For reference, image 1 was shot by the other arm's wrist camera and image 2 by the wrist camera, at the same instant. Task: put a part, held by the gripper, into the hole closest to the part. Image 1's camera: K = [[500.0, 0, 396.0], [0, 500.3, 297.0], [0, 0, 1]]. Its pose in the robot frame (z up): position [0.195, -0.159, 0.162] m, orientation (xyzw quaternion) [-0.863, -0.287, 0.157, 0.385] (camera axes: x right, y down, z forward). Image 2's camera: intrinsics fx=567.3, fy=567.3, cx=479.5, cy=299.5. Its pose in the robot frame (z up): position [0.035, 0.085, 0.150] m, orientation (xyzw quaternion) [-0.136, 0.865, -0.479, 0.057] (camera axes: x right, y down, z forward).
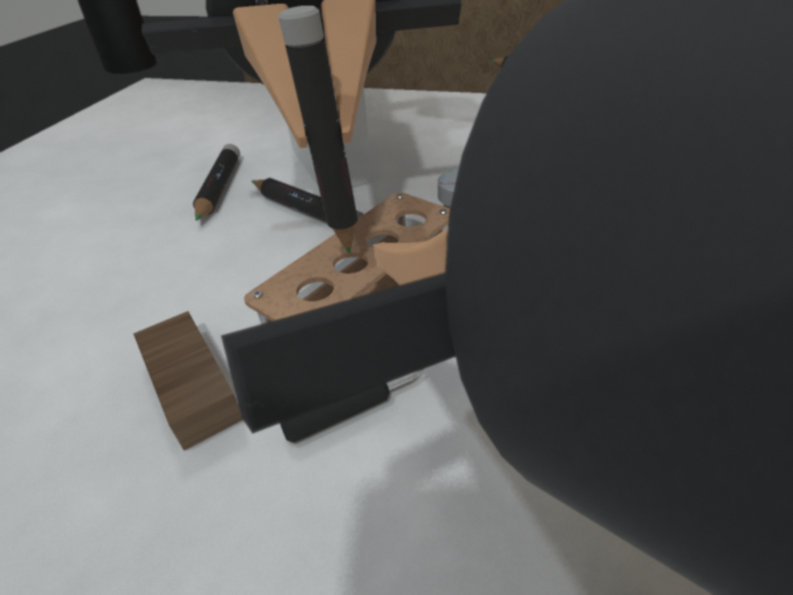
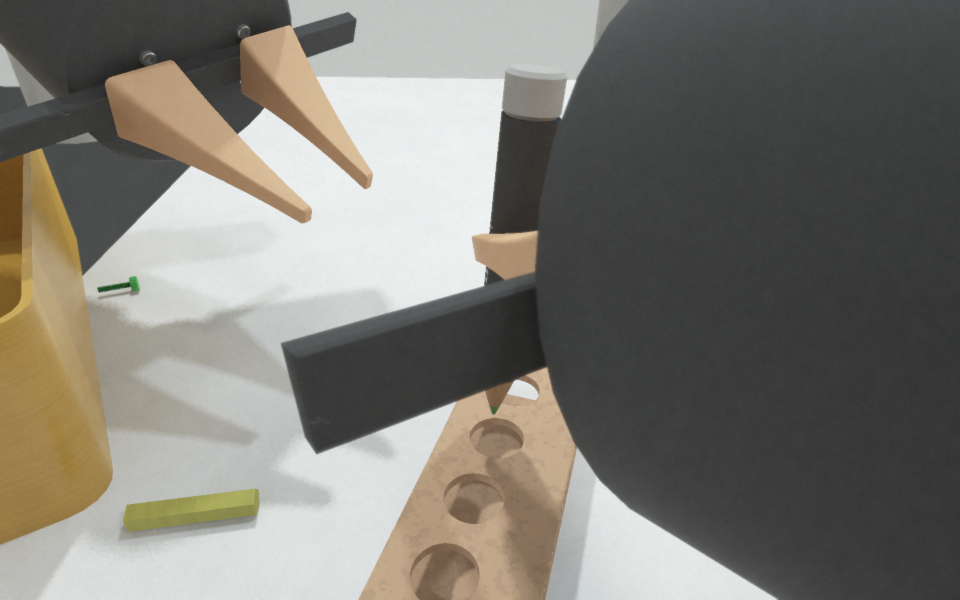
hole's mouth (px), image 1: [350, 262]
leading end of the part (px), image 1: [349, 252]
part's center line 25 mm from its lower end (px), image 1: [338, 202]
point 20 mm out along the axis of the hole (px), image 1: [345, 225]
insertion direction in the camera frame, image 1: [0.05, 0.76, 0.65]
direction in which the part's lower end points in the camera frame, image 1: [0.11, 0.75, 0.66]
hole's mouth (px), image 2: [496, 437]
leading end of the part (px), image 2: [493, 412]
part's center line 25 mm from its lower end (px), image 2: [502, 343]
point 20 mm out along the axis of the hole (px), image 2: [500, 385]
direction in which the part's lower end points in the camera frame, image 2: [-0.08, 0.86, 0.51]
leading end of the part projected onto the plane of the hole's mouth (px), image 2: [492, 431]
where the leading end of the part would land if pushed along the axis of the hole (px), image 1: [351, 266]
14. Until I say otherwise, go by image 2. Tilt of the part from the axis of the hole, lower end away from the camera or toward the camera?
toward
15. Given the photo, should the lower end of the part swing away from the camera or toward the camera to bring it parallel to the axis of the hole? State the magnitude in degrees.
1.8° away
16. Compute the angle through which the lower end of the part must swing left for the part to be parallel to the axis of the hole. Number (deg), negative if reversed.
-2.9
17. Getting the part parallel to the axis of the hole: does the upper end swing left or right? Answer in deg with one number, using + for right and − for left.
-2.9
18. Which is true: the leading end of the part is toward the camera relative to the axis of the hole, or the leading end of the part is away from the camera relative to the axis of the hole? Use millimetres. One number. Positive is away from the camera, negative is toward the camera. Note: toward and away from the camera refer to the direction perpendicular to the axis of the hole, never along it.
2
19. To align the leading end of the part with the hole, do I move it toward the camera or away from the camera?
toward
